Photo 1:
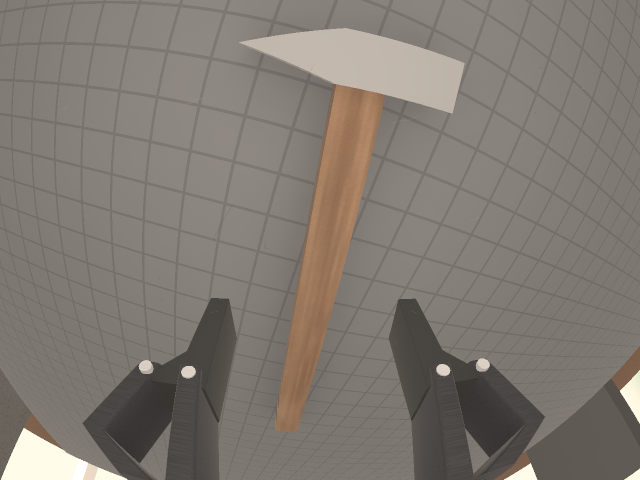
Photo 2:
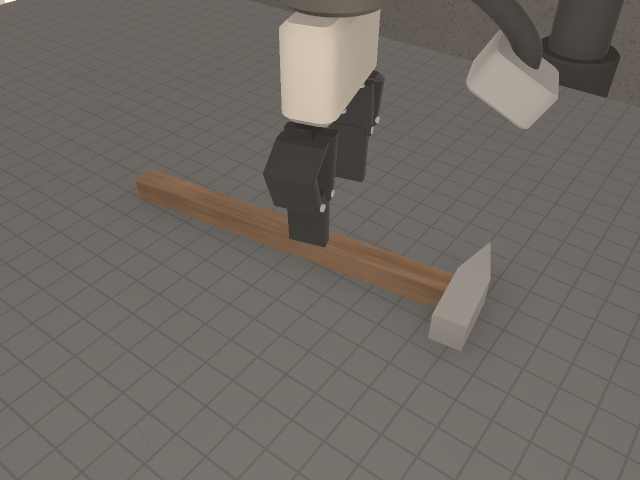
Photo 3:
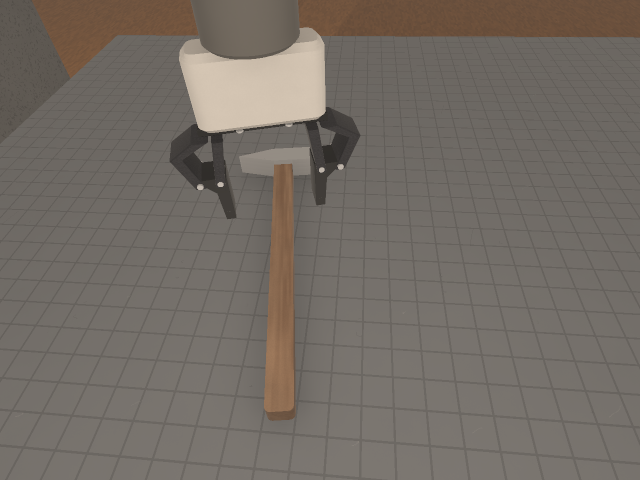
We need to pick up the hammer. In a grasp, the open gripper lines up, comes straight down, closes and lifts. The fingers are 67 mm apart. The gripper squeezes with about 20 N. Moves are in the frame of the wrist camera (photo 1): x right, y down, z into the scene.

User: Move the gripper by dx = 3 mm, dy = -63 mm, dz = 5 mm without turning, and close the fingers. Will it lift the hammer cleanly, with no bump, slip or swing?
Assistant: Yes
